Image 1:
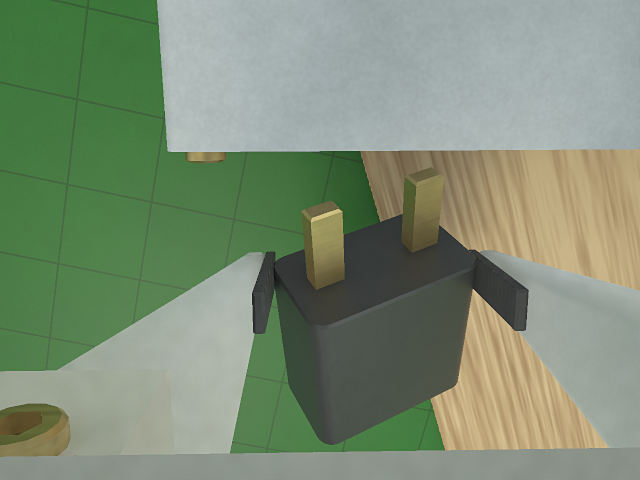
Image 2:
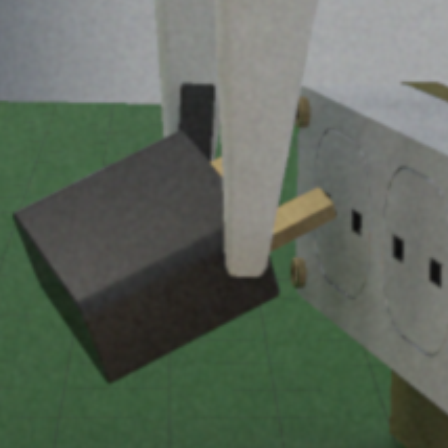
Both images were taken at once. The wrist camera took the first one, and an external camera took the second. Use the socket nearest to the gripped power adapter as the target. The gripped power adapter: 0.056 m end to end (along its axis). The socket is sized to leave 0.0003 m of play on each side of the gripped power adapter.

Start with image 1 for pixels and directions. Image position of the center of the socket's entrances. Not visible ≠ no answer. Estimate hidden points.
(362, 140)
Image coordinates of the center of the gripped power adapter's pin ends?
(374, 191)
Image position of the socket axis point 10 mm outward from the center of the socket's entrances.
(361, 191)
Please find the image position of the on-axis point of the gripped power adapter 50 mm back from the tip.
(372, 364)
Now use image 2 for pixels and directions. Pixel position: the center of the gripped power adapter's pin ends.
(304, 173)
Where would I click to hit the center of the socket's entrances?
(340, 212)
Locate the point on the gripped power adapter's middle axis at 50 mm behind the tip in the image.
(87, 284)
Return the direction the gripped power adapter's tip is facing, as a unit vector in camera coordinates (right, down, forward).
[0.86, -0.45, 0.24]
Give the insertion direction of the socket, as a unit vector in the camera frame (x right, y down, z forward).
[0.95, -0.03, 0.30]
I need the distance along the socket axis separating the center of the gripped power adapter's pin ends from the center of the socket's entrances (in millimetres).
8.6 mm
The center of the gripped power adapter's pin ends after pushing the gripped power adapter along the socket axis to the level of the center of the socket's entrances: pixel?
(344, 172)
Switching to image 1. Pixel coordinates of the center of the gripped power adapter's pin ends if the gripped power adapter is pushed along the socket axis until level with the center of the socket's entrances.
(375, 144)
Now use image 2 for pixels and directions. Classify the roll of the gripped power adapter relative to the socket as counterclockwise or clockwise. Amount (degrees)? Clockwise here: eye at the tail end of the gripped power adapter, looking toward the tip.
Clockwise, 25°
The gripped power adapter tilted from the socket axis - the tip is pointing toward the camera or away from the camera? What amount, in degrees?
Toward, 1°
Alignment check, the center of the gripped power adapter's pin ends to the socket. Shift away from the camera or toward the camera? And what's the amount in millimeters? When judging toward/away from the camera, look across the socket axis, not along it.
Away, 3.2 mm
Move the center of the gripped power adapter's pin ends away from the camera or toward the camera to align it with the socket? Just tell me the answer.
Away
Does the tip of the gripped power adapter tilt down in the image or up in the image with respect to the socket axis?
Up
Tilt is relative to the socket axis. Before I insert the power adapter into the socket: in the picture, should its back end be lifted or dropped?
Lifted
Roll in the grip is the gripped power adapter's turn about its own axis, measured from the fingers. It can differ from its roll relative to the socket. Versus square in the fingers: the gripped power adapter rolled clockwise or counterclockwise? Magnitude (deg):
Clockwise, 26°
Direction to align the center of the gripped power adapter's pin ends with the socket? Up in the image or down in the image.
Down
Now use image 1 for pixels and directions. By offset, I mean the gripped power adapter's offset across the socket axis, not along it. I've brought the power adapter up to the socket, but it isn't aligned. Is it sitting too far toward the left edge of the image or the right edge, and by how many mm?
The right edge, 2.5 mm
